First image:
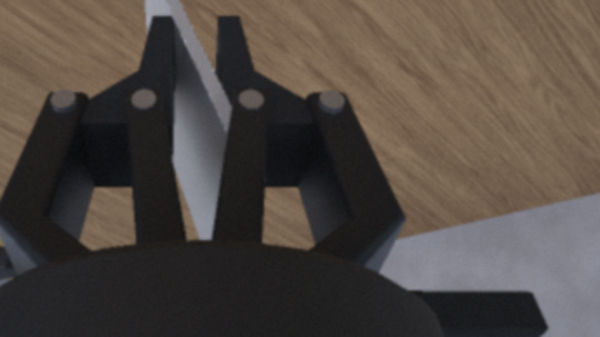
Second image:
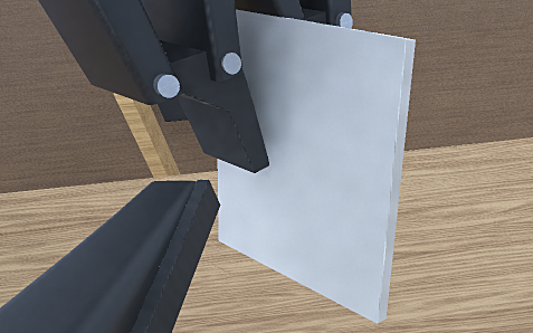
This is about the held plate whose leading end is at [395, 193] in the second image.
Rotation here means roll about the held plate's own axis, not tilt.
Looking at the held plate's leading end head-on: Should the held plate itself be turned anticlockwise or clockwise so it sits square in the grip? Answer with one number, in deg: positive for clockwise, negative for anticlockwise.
-18
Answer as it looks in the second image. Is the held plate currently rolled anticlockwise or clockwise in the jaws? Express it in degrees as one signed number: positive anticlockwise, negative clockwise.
-18
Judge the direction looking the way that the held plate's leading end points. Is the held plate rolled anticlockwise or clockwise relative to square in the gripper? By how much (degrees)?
Anticlockwise, 18°
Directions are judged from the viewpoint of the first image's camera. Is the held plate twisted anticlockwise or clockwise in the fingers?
Anticlockwise
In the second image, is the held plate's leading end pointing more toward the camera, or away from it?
Toward
